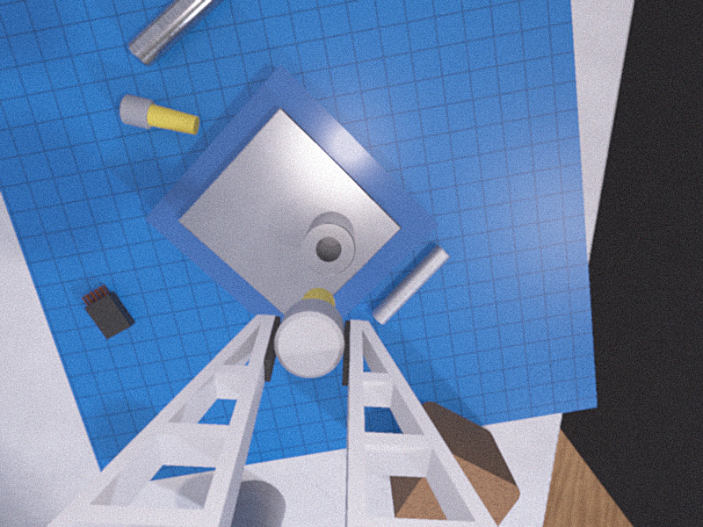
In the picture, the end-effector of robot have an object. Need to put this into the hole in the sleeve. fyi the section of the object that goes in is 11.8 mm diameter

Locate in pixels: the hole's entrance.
[328, 249]

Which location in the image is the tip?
[318, 303]

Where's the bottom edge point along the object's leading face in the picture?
[318, 319]

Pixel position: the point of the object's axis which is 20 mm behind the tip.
[314, 321]

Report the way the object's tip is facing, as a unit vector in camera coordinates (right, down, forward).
[-0.02, -0.18, 0.98]

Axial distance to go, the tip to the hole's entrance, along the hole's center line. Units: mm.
Unclear when looking along the axis: probably 71 to 96 mm. A look from the side would help.

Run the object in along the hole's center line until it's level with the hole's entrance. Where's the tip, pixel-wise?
[328, 249]

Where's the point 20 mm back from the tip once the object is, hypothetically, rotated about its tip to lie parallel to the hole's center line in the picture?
[314, 326]

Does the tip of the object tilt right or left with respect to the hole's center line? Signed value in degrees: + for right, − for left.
0

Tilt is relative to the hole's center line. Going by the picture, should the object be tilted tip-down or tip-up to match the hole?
tip-up

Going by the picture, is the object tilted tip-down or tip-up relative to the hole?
tip-down

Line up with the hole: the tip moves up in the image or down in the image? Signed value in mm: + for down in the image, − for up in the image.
+0.1
